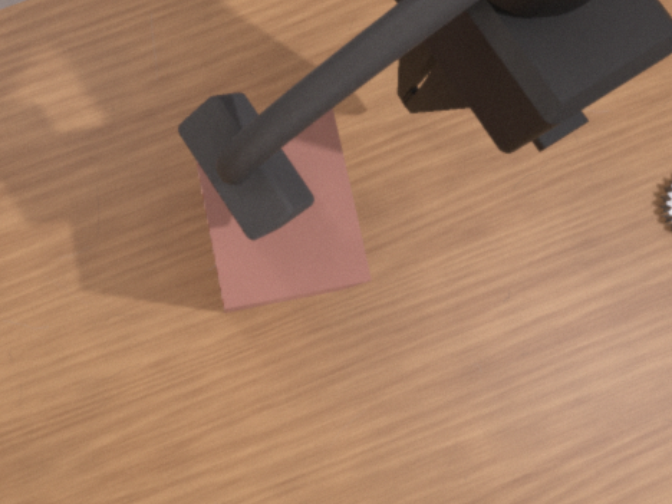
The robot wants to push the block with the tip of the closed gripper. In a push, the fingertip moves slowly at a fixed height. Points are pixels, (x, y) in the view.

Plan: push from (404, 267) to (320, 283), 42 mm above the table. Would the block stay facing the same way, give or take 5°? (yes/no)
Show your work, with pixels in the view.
In the view, it goes mostly left.
The center of mass is at (273, 219).
The push's line passes below the center of mass.
Pushing left, below the center of mass, turns it clockwise.
Answer: no
